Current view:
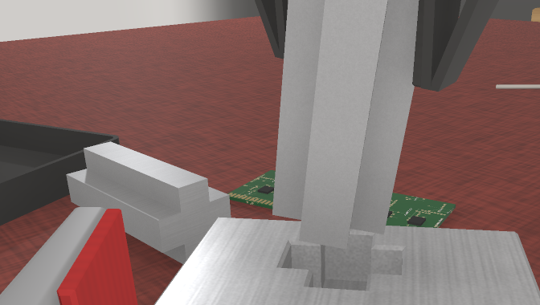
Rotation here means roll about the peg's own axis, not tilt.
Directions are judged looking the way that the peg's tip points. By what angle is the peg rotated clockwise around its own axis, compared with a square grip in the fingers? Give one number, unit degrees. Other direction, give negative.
-28
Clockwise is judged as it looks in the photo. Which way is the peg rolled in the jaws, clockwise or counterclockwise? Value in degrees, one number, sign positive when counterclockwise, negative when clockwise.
28
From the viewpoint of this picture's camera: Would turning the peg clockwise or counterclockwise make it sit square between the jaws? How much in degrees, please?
28° clockwise
